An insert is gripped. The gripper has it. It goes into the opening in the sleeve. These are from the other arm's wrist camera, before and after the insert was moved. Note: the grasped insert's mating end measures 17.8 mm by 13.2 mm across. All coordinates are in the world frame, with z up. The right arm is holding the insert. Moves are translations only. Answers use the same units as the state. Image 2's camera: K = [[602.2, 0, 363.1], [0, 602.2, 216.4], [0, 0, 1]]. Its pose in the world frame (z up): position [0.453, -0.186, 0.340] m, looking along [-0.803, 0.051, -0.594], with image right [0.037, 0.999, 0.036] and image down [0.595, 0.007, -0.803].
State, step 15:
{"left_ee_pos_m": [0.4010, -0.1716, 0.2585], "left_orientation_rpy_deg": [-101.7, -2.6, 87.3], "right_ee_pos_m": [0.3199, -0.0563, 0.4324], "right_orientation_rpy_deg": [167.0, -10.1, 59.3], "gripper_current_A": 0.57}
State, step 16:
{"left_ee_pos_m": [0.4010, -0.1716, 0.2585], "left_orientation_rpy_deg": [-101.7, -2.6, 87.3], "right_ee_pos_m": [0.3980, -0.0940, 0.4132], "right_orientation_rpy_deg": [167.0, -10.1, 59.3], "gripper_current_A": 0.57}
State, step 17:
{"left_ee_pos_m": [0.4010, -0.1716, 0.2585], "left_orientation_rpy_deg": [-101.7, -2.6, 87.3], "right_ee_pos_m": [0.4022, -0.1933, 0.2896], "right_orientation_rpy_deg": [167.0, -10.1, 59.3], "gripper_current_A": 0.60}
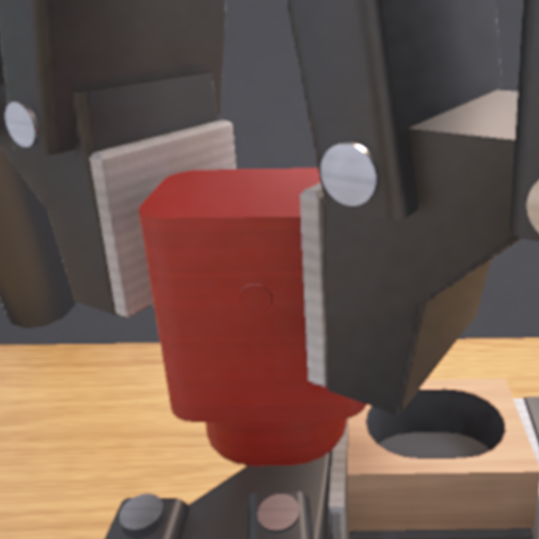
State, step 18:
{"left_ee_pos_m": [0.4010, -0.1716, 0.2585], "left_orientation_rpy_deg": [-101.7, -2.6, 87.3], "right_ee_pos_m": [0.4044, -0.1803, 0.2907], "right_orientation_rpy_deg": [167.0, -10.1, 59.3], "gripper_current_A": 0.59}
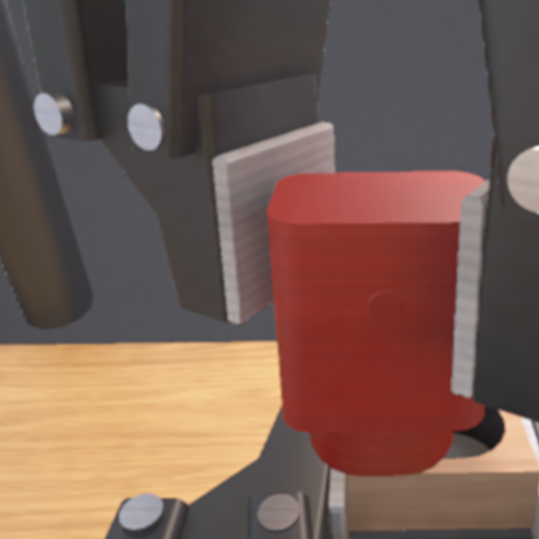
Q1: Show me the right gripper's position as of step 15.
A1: [0.3199, -0.0563, 0.4324]

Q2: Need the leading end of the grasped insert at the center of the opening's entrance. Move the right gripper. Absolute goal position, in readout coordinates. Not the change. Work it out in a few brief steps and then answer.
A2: Now at [0.4044, -0.1803, 0.2907]
Move by [-0.0030, 0.0073, -0.0010]
x: 0.4044 - 0.0030 = 0.4014
y: -0.1803 + 0.0073 = -0.1730
z: 0.2907 - 0.0010 = 0.2897
So: [0.4014, -0.1730, 0.2897]

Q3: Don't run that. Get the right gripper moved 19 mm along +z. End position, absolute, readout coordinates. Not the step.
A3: [0.4044, -0.1803, 0.3097]
